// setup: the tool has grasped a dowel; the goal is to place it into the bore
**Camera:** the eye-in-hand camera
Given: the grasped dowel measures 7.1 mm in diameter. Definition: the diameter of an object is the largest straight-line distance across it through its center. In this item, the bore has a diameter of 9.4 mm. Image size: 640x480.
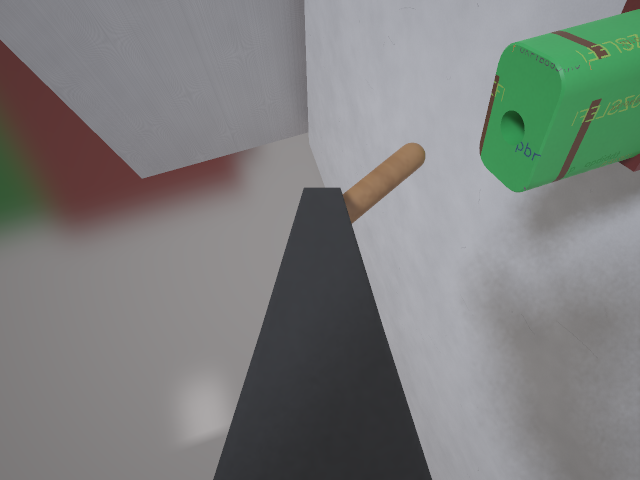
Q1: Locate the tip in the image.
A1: [420, 149]
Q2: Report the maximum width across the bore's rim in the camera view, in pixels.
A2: 35
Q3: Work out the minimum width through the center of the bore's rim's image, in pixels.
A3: 24
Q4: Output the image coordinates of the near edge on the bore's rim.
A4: [524, 124]
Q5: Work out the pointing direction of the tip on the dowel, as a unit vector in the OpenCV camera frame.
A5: [0.75, -0.62, 0.22]
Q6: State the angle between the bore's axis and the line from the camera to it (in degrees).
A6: 53
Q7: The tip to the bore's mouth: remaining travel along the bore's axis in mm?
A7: 26.7 mm
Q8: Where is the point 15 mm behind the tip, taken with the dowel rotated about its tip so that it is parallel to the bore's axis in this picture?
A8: [367, 164]
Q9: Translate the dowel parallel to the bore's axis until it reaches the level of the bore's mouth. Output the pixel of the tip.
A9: [511, 122]
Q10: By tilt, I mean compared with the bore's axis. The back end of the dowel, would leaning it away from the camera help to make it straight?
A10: Yes
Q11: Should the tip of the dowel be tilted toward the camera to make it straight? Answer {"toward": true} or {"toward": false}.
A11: {"toward": true}
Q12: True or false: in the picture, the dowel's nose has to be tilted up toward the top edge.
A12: False
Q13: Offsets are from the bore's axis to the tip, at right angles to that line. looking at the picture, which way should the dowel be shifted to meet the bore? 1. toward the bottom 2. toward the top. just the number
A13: 1
